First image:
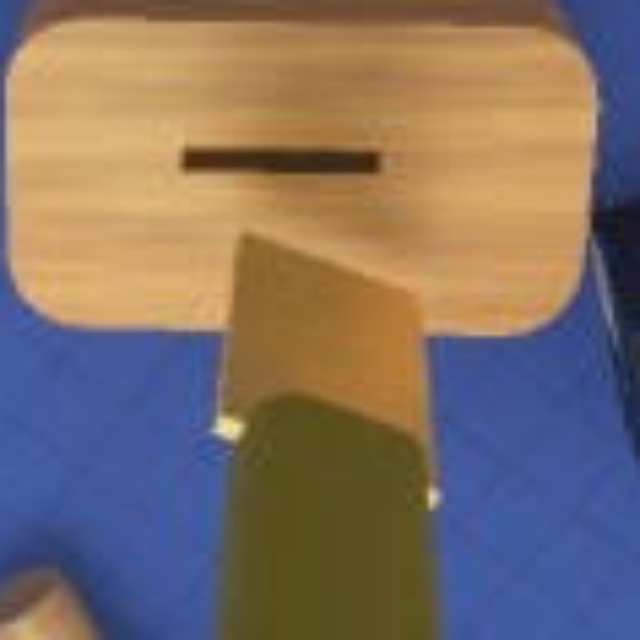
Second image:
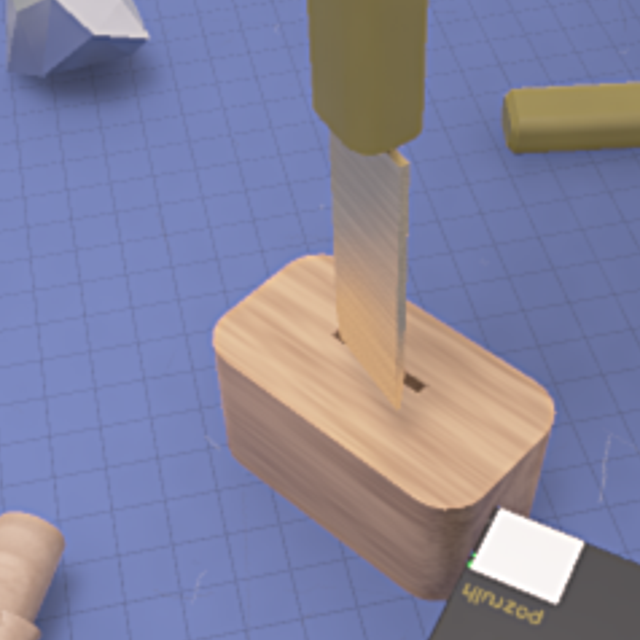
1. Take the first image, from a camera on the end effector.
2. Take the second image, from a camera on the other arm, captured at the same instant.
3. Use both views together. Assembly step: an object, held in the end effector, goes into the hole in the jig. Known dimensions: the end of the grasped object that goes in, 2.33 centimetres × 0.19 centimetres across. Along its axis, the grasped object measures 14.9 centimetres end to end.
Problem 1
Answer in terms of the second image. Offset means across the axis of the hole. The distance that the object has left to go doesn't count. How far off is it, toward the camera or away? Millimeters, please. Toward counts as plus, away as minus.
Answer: +11.3 mm
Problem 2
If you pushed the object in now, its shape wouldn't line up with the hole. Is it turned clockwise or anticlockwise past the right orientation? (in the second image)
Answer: It's turned clockwise past it.
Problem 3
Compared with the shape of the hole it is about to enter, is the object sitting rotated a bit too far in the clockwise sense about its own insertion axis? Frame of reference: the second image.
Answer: Yes
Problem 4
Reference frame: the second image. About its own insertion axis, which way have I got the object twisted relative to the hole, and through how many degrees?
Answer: Clockwise, through 19.0 degrees.
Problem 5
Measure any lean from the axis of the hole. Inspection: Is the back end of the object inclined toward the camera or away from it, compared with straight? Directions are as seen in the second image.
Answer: The back end is inclined 1.6° away from the camera.
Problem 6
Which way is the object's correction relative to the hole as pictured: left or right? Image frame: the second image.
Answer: Right
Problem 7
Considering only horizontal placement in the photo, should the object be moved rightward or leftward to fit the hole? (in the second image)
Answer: It should be moved rightward.
